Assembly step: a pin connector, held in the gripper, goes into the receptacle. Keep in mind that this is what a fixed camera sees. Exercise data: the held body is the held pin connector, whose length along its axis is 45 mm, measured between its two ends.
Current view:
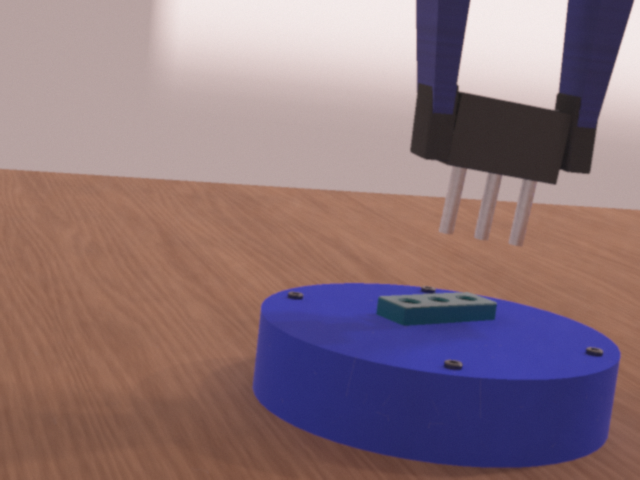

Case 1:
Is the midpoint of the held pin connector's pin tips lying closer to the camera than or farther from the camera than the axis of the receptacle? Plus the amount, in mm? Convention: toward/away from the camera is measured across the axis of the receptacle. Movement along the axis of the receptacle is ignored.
Farther, 2.0 mm
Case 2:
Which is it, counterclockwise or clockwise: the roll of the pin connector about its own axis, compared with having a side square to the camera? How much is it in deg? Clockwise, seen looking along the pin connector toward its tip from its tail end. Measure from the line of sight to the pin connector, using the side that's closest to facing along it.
Counterclockwise, 20 degrees
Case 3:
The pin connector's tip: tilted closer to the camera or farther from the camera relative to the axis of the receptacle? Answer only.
Closer
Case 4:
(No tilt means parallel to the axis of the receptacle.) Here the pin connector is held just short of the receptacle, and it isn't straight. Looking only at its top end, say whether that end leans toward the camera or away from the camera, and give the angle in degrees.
Away from the camera, 2°
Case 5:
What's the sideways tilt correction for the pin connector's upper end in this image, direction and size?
Left, 5°
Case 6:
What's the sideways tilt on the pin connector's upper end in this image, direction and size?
Right, 5°
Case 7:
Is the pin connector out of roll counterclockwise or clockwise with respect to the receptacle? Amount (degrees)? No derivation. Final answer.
Clockwise, 24 degrees
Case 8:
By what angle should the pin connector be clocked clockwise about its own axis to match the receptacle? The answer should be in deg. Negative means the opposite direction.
-24
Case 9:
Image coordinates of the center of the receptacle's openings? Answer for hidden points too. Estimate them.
x=438, y=299
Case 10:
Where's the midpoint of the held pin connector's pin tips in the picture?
x=480, y=238
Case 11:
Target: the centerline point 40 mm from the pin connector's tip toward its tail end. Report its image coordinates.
x=507, y=116
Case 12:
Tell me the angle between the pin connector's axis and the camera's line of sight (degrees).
83 degrees
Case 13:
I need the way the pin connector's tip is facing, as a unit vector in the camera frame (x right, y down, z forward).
[-0.19, 0.97, 0.14]
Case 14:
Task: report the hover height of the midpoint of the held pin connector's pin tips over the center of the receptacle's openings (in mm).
21.2 mm
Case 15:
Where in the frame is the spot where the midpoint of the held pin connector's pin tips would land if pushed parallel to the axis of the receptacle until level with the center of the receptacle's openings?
x=472, y=302
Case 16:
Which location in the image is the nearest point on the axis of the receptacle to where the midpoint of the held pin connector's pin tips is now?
x=446, y=235
